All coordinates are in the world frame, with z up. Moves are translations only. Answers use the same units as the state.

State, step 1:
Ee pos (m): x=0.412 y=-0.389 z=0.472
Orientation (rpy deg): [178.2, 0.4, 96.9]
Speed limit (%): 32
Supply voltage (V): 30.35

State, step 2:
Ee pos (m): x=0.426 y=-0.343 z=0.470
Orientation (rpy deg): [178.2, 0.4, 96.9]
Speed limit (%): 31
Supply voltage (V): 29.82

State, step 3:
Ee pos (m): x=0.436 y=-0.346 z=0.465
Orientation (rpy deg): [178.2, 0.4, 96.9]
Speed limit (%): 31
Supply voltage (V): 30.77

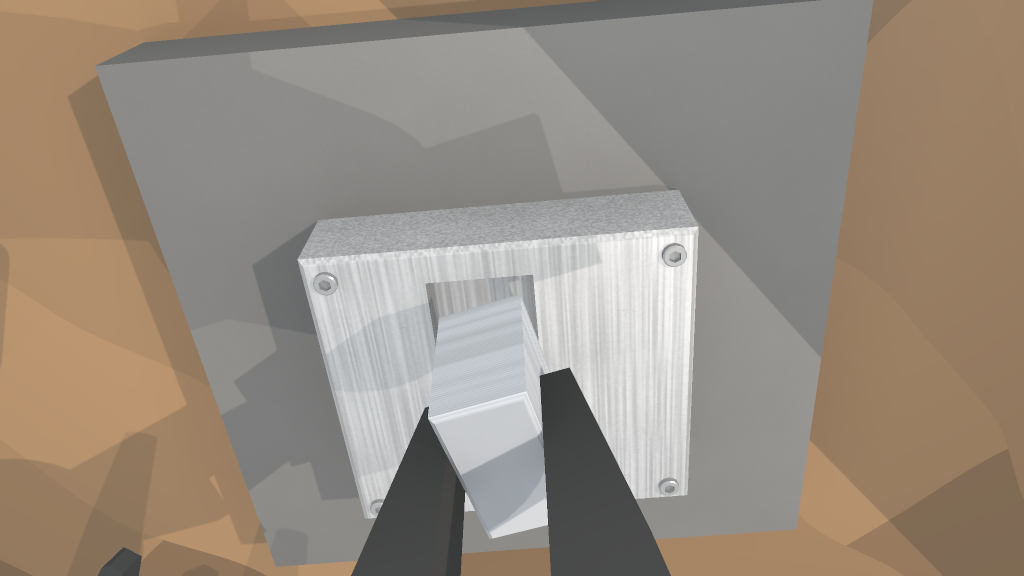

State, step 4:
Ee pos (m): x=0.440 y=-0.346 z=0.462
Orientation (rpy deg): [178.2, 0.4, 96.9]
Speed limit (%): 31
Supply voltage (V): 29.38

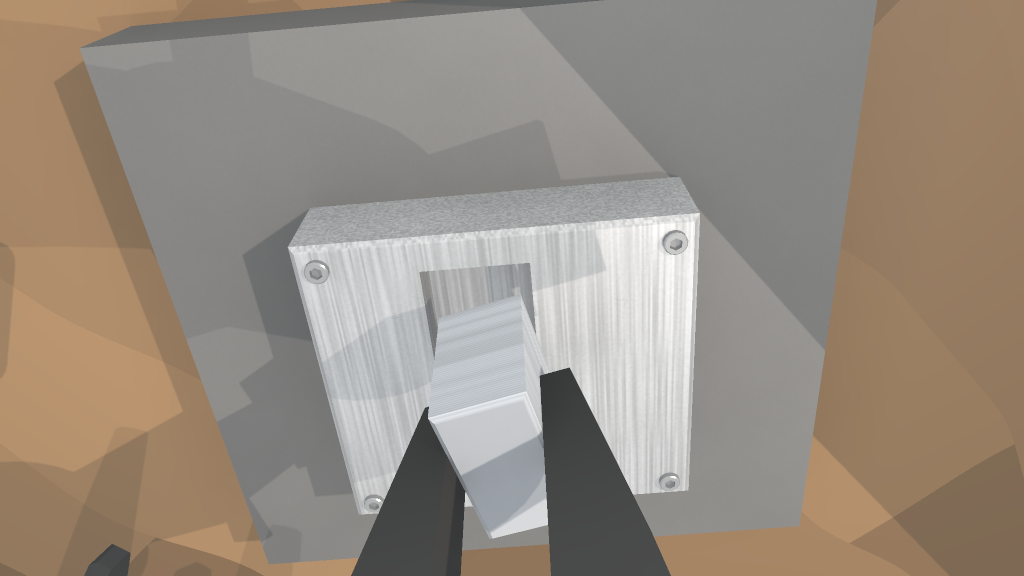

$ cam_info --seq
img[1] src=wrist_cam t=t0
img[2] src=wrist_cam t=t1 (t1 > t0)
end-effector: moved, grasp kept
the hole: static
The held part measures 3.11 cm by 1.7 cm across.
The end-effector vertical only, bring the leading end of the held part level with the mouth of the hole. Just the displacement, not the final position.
x=0.000 y=0.000 z=-0.015
